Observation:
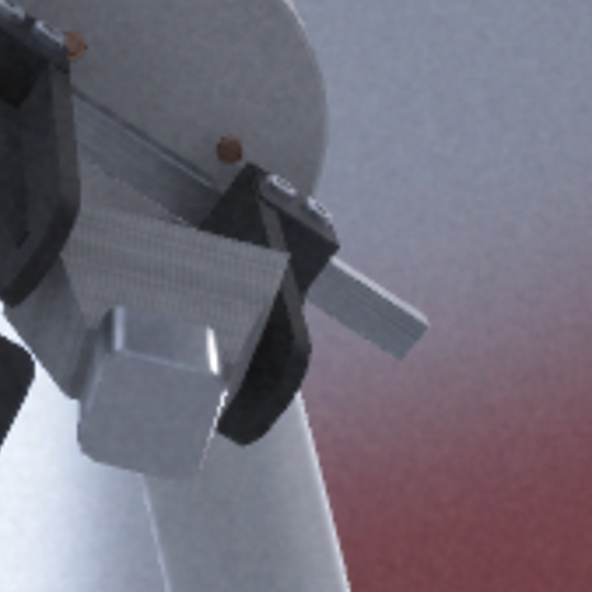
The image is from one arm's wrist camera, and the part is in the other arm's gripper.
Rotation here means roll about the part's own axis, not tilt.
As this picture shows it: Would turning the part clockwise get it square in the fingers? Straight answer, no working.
yes
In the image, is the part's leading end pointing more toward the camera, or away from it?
toward
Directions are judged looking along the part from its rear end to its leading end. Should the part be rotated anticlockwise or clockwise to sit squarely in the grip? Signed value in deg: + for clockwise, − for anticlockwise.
-19
